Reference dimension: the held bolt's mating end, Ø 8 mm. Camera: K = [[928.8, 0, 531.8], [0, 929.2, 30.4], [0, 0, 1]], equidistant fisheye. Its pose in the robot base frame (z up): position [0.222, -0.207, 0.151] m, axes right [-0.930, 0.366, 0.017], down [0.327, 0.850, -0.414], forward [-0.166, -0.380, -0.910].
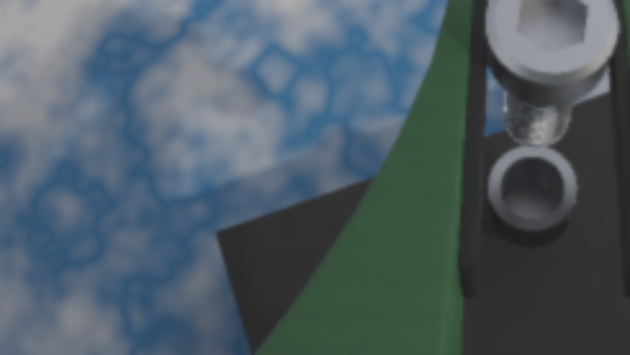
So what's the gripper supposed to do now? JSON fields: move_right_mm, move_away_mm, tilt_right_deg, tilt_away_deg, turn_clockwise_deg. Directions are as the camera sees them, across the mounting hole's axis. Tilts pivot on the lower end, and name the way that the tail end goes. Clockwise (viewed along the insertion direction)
{"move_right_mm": 0.2, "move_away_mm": -4.2, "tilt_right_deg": -2, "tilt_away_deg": 0, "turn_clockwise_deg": 0}
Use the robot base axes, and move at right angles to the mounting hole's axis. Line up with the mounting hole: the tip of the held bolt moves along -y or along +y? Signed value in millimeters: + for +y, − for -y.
3.9
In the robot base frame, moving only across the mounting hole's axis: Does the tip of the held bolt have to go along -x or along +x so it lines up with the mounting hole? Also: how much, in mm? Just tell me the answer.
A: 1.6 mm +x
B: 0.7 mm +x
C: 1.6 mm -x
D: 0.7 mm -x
A
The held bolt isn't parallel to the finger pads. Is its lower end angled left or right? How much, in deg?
3 degrees left
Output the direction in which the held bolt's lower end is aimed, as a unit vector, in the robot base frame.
[0.03, -0.01, -1.00]
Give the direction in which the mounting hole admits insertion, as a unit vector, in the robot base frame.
[0.00, 0.00, -1.00]
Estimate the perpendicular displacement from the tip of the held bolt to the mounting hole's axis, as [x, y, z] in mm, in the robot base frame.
[1.6, 3.9, 0.0]
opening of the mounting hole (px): (532, 187)
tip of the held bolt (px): (535, 117)
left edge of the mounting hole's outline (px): (500, 185)
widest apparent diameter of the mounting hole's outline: 65 px
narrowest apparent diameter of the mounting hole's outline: 62 px
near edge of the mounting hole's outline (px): (530, 218)
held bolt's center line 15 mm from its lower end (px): (543, 70)
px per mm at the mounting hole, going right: 7.4
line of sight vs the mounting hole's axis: 15 degrees
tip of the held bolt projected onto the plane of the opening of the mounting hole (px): (533, 157)
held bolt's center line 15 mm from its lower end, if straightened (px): (538, 70)
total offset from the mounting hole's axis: 4.3 mm
